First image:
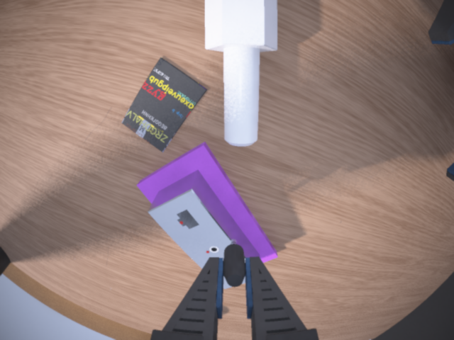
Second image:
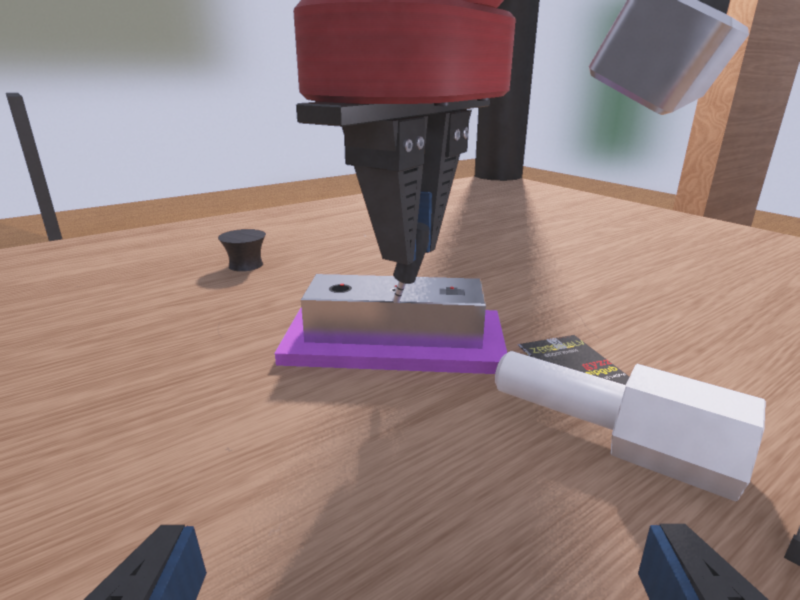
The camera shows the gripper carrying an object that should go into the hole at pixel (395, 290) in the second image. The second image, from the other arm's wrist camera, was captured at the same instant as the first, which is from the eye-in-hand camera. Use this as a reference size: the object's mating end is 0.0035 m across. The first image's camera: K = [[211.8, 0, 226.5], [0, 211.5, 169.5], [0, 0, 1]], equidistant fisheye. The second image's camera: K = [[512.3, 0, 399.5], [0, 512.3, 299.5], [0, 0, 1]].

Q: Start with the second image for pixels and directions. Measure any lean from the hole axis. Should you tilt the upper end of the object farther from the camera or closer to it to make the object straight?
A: farther
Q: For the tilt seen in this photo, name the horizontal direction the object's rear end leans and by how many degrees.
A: Right, 16°
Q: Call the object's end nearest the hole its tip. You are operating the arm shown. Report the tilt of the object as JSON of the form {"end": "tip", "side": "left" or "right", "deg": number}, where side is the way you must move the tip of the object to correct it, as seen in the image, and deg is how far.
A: {"end": "tip", "side": "right", "deg": 16}
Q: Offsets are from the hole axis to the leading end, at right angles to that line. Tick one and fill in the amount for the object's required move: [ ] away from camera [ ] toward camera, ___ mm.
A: Away from camera, 14 mm
